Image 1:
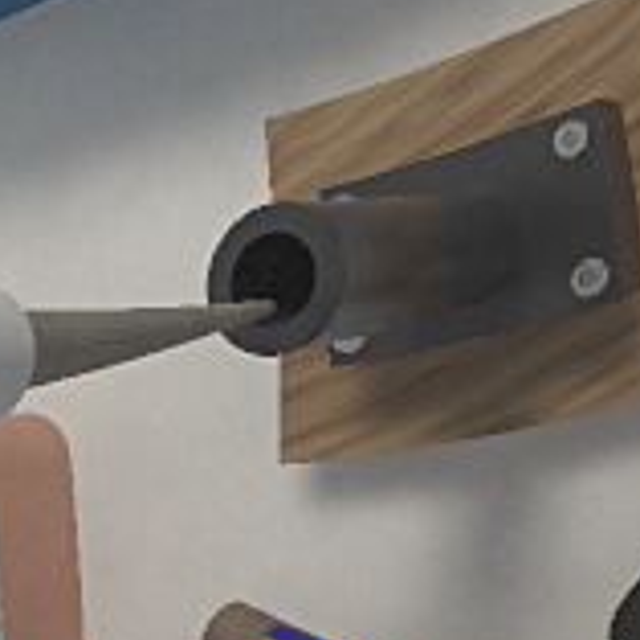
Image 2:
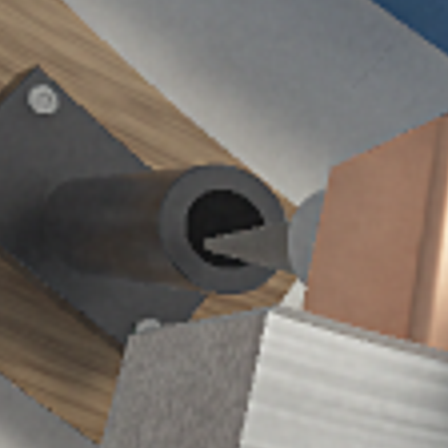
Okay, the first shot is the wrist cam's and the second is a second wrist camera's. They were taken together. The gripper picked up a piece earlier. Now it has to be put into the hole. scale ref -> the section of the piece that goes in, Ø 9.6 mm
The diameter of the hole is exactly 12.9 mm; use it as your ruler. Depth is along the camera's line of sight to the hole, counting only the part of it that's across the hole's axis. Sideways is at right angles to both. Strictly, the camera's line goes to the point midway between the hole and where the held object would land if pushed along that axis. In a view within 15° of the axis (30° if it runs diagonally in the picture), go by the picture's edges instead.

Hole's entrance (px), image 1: (272,279)
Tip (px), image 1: (268,307)
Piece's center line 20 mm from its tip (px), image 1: (175,326)
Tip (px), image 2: (209,244)
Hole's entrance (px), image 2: (225,229)
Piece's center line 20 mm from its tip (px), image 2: (255,246)
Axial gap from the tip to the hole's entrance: 0.2 mm
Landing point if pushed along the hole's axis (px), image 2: (209,244)
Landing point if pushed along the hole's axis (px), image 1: (269,307)

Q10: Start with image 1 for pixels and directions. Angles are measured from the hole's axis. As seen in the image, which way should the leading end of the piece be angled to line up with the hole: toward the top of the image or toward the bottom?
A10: bottom

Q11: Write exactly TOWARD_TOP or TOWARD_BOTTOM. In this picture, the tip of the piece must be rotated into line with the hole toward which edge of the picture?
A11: TOWARD_BOTTOM

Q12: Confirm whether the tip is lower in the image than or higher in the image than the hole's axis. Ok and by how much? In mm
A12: Lower, 3.8 mm

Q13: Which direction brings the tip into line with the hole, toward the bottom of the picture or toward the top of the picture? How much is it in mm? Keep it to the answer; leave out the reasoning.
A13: Up, 3.8 mm

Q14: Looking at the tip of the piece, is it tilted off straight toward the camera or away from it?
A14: Toward

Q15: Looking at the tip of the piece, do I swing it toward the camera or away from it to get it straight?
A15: Away

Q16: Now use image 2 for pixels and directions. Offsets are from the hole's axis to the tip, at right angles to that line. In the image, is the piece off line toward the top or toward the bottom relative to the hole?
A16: Toward the bottom

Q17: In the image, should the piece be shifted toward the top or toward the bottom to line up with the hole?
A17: Toward the top
